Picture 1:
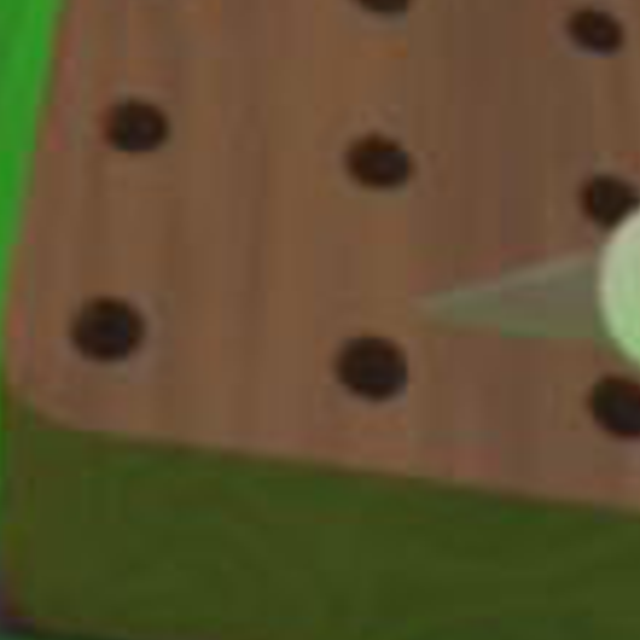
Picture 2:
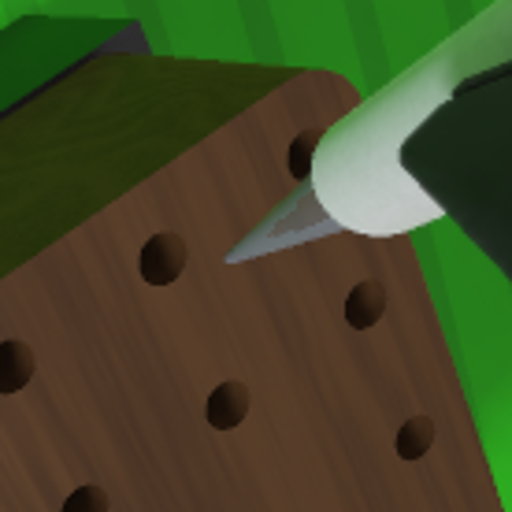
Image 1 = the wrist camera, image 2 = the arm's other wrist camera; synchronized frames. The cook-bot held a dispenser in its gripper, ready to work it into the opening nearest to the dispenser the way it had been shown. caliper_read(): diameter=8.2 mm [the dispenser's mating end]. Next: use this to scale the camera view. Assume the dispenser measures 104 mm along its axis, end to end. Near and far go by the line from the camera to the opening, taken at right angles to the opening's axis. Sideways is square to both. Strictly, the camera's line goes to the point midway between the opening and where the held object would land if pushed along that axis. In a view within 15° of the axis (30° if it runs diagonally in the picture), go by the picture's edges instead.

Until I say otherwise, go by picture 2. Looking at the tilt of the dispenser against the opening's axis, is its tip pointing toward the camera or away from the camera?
away
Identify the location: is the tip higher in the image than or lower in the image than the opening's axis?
higher
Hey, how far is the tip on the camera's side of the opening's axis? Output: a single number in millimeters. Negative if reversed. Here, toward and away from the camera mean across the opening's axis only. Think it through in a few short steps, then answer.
Picture 2: tip at [230, 258], opening at [162, 259]
Picture 1: tip at [421, 310], opening at [371, 367]
Let g be the gap along the axis, d the offset away from picture 2's camera, and s the offset downward in picture 2
s ≈ -3.2 mm
In picture 2 it looks 8.2 mm out along the axis: 0.61 g + 0.79 d + 0.01 s = 8.2
In picture 1 it looks 2.6 mm across the axis (right is positive): -0.83 d + 0.56 s = 2.6
Solving: g = 20.3 mm, d = -5.3 mm
Final answer: 5.3
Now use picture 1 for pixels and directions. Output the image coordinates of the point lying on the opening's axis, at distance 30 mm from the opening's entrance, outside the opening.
[433, 200]
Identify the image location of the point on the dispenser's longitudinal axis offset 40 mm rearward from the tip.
[597, 295]
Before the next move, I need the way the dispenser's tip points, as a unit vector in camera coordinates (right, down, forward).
[-0.08, -0.10, 0.99]
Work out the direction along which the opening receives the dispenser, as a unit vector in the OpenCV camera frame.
[-0.01, 0.44, 0.90]
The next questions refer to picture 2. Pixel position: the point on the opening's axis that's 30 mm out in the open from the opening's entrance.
[301, 307]
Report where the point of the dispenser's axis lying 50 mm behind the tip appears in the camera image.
[367, 178]
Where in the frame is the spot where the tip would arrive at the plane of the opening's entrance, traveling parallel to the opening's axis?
[142, 230]
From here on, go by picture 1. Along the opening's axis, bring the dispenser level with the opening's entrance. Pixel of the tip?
[378, 416]
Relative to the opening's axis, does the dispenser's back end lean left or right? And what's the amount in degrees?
right, 17 degrees
